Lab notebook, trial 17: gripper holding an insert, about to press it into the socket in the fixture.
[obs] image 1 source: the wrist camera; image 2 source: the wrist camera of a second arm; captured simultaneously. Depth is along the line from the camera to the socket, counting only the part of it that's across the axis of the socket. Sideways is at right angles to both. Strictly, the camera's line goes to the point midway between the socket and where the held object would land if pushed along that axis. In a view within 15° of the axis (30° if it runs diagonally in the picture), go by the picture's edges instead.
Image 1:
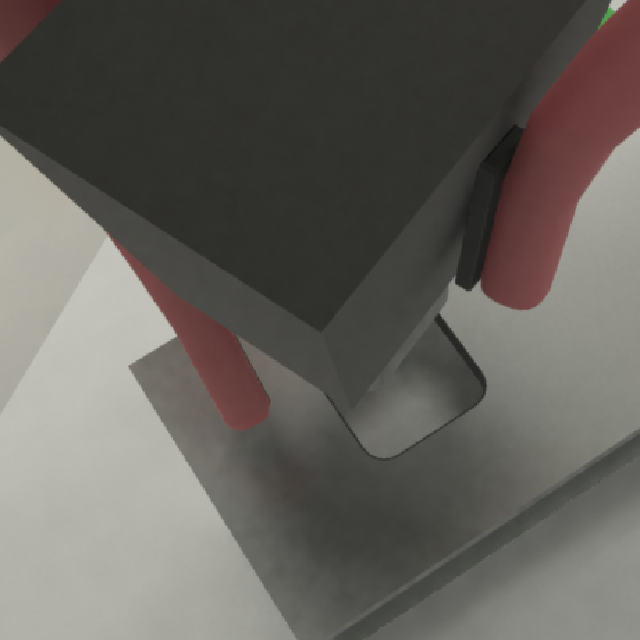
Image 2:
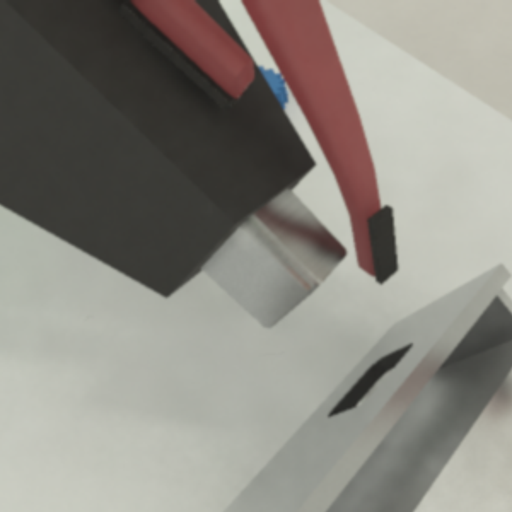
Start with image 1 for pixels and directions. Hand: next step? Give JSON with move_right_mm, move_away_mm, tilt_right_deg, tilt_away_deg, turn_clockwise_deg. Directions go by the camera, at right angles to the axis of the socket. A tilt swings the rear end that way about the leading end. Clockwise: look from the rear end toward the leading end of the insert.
{"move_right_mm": 4.6, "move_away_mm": -1.6, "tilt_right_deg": -2, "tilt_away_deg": -2, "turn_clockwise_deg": 21}
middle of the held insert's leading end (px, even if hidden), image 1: (356, 308)
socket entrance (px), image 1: (397, 374)
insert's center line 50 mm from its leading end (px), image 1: (330, 108)
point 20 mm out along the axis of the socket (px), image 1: (391, 328)
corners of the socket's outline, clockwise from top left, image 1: (303, 357), (416, 287), (493, 391), (377, 466)
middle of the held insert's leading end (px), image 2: (309, 290)
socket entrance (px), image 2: (369, 380)
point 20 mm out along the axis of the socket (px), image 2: (312, 322)
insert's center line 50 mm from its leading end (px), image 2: (124, 107)
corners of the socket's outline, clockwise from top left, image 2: (375, 361), (416, 340), (363, 403), (324, 418)
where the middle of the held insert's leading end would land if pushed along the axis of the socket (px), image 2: (384, 368)
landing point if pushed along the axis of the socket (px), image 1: (368, 369)
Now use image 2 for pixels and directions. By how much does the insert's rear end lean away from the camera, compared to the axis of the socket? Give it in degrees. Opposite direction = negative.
-2.5
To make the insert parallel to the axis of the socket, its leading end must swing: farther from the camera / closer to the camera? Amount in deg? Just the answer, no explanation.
closer, 2.5°
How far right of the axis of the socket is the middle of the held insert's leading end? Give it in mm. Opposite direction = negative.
4.7
